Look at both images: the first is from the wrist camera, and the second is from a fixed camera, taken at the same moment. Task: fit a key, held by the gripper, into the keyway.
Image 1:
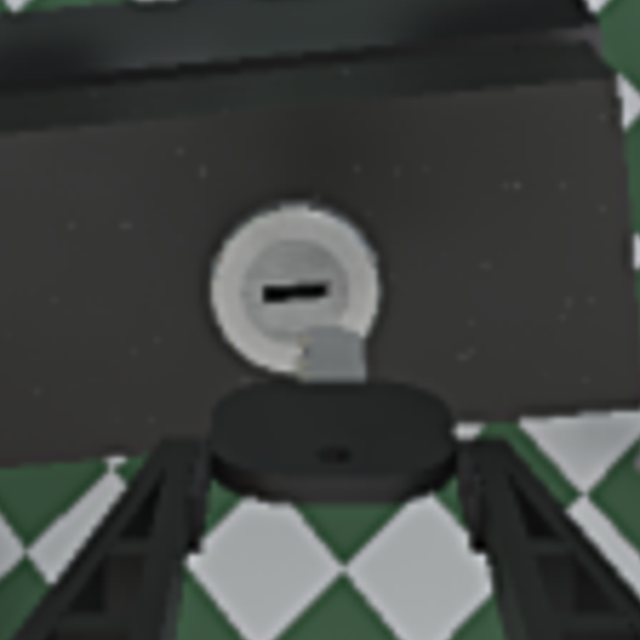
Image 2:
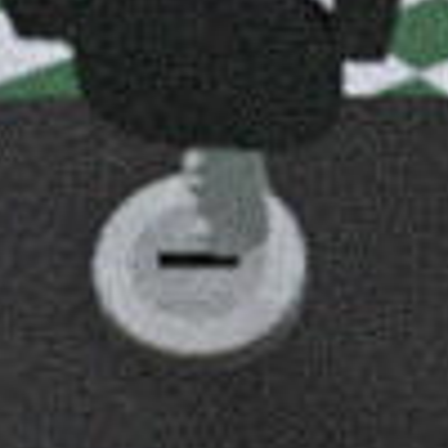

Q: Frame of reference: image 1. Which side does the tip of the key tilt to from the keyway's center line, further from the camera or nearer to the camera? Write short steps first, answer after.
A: Tip at [326, 332]
30 mm back along its center line: [331, 423]
If it were straight, that would be at [331, 435]
The difference has a component of 12.0 px nearer to the camera
At about 8.66 px/mm, that's 12.0 / 8.66 = 1.4 mm
Its tail end leans asin(1.4 / 30) = 3° that way, so its tip points further from the camera
Answer: Further
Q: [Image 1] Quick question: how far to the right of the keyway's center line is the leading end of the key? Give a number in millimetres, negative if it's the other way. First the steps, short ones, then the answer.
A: Tip at [326, 332], keyway at [295, 292]
Gap along the axis ≈ 7.7 mm
Pushed straight in, it lands at [325, 310]
Its miss has a component of 29.8 px to the right
Scale that way ≈ 7.33 px/mm
Offset = 29.8 / 7.33 = 4.1 mm
Answer: +4.1
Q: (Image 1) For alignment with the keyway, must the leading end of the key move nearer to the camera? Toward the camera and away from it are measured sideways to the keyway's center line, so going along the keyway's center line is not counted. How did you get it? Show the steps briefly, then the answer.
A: Image 1: tip at [326, 332], keyway at [295, 292]
Image 2: tip at [229, 247], keyway at [199, 260]
Let g be the gap along the axis, d the offset away from image 1's camera, and s the offset to the right in image 1
s ≈ 4.1 mm
In image 1 it looks 5.1 mm out along the axis: 0.35 g + 0.94 d - 0.02 s = 5.1
In image 2 it looks 0.9 mm out along the axis: 0.51 g - 0.84 d - 0.18 s = 0.9
Solving: g = 7.6 mm, d = 2.7 mm
Answer: Yes
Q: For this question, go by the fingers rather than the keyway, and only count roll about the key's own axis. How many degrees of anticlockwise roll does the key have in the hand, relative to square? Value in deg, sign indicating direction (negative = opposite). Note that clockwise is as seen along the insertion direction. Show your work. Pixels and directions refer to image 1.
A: Across its tip, its midline runs from [316, 332] to [336, 332]
Square in the fingers, that would run from [316, 332] to [336, 332]
So it's rolled about 0°
Answer: 0
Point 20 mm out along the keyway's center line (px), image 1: [295, 351]
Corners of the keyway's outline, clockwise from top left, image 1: [261, 287], [327, 281], [329, 297], [262, 303]
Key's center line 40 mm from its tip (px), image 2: [205, 24]
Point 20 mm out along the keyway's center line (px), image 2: [185, 163]
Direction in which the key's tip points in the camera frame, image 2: [-0.03, 0.57, 0.82]
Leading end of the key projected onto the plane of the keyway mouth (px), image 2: [233, 283]
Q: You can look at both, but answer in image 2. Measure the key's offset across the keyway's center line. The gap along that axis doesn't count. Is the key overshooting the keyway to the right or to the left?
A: right
